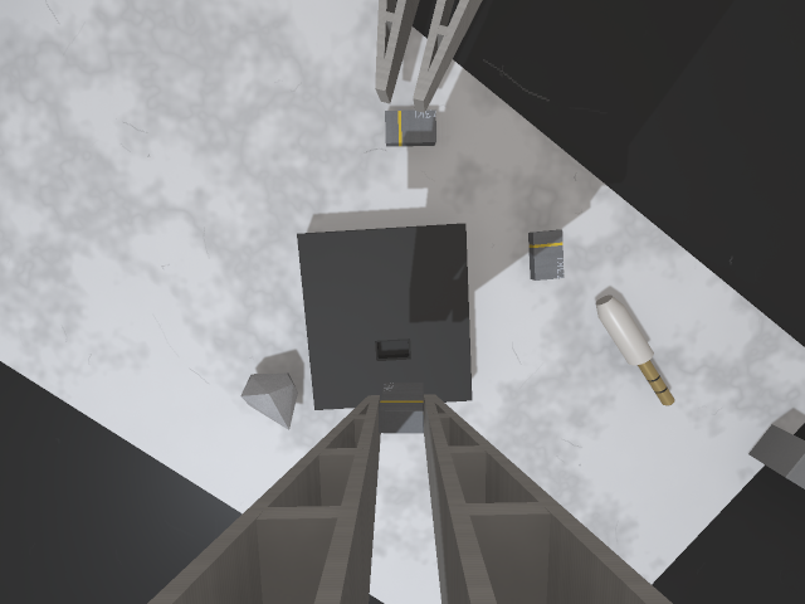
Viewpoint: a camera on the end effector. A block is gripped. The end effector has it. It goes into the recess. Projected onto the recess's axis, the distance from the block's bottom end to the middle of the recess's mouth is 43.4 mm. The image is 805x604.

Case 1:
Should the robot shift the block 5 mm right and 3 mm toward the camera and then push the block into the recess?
No. That move goes the wrong way. Tilt the block's back end 3.5° right, pivoting on its tip. Roll it 2.6° counterclockwise, as seen from its back end. Shift the block 5 mm left and 3 mm toward the camera. Then guide it straight in.
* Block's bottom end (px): (404, 391)
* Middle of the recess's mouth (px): (393, 350)
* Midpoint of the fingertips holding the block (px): (402, 414)
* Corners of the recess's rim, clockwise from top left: (377, 342), (408, 340), (409, 357), (378, 359)
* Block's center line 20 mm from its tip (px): (401, 417)
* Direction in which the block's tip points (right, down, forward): [0.05, -0.19, 0.98]
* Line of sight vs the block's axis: 23.5°
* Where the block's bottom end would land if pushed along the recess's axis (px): (403, 357)
